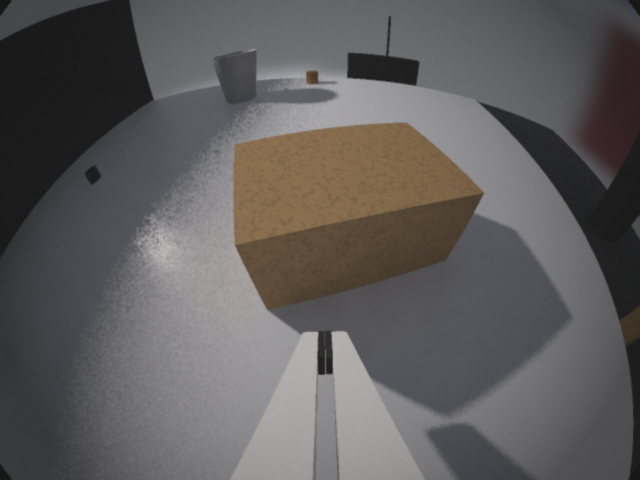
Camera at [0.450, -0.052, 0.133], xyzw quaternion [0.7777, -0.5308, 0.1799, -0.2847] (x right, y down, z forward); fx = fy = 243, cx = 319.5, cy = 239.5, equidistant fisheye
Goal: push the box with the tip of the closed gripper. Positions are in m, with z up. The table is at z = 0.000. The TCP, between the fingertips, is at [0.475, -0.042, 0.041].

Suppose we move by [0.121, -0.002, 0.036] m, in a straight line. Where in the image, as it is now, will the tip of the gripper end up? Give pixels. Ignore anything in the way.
[398, 122]

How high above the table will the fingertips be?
0.076 m

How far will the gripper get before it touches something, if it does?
About 0.045 m
